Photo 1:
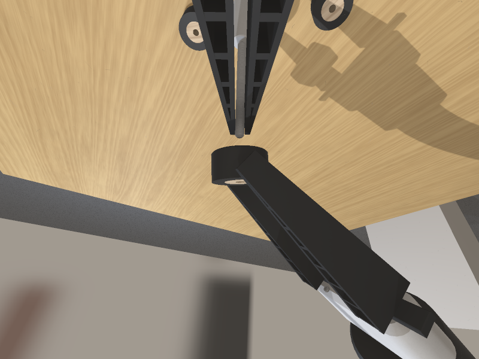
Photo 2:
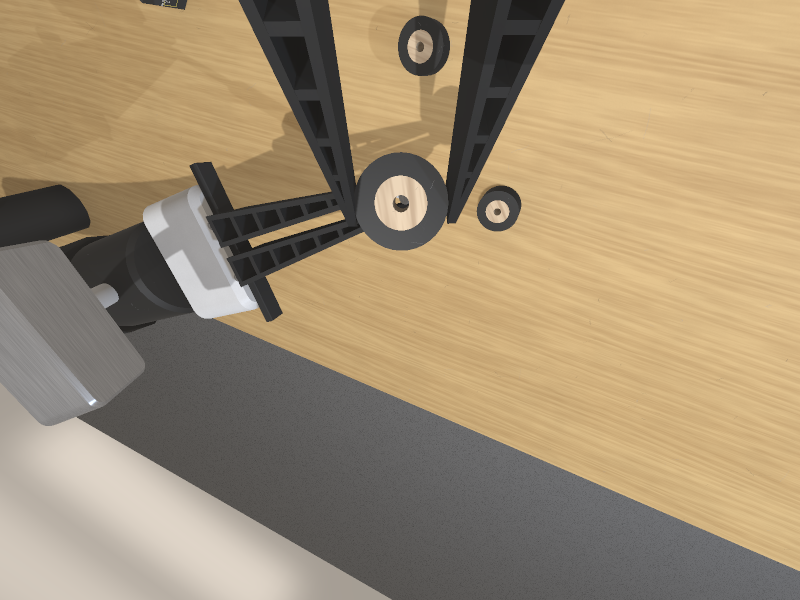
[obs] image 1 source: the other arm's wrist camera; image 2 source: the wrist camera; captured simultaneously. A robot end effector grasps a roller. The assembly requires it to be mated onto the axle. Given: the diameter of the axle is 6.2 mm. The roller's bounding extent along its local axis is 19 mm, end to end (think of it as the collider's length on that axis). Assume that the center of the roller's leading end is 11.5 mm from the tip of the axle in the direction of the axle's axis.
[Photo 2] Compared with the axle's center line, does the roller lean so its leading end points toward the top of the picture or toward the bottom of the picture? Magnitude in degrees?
down, 2°
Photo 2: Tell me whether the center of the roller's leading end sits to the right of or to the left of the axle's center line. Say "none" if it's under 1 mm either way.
left
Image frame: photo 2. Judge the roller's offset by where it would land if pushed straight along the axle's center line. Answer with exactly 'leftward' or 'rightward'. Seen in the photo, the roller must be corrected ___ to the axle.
rightward
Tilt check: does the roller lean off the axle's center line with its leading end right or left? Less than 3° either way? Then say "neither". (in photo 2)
right
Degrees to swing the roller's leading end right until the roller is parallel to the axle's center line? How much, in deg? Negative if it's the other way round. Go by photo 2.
-4
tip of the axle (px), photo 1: (239, 137)
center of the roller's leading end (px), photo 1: (239, 153)
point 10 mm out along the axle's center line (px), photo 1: (239, 152)
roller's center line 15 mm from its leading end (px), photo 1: (240, 175)
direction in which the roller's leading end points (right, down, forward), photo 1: [-0.04, -0.99, 0.14]
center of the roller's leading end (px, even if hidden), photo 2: (402, 200)
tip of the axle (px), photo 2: (405, 198)
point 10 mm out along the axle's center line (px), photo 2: (406, 200)
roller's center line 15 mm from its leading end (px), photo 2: (401, 203)
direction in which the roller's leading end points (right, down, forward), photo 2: [0.02, -0.34, 0.94]
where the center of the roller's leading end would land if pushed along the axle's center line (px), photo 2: (401, 198)
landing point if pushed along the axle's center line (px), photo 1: (240, 136)
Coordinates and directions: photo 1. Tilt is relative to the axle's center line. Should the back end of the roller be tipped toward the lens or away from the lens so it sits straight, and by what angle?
Away from the lens, 3°
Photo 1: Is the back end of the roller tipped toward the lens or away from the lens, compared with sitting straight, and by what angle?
Toward the lens, 3°
